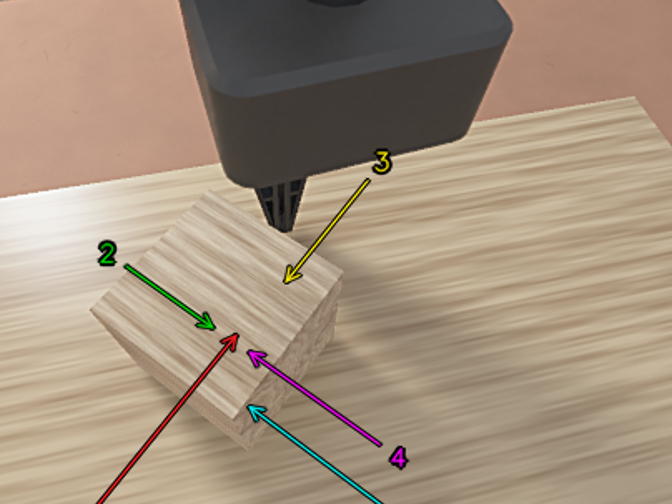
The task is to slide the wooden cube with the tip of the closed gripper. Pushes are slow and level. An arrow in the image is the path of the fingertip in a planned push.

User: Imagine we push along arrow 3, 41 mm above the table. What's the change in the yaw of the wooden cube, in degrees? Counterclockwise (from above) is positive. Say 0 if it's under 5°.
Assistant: -14

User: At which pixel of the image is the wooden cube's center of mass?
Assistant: (229, 323)

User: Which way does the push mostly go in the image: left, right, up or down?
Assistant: down

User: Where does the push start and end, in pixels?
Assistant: From (367, 180) to (286, 281)
